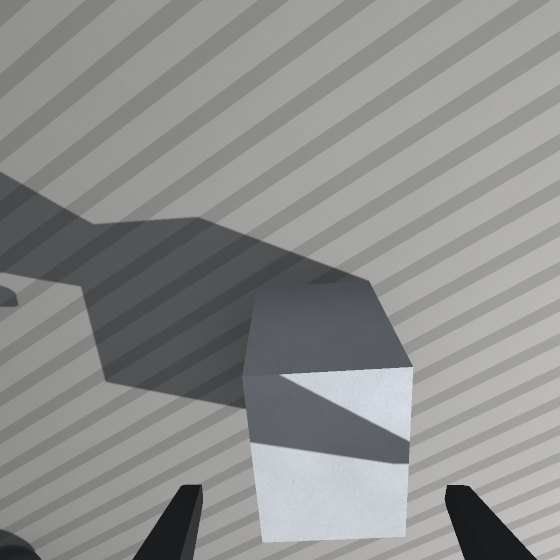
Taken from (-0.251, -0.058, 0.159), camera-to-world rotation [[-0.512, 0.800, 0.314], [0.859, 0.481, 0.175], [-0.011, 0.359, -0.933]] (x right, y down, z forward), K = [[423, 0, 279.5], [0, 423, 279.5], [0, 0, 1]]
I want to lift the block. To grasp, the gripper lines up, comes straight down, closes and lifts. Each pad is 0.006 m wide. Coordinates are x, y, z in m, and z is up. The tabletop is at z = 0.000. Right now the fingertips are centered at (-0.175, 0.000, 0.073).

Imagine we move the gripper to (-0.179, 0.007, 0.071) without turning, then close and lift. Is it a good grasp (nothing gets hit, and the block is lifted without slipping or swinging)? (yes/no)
no

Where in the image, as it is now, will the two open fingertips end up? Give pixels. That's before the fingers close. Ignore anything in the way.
(233, 485) and (473, 486)

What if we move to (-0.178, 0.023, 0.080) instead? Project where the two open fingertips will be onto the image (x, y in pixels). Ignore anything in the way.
(279, 537) and (531, 538)

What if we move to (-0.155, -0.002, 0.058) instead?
(176, 490) and (383, 490)

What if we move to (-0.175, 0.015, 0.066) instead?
(253, 490) and (479, 490)

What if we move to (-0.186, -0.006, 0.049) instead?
(215, 399) and (426, 399)
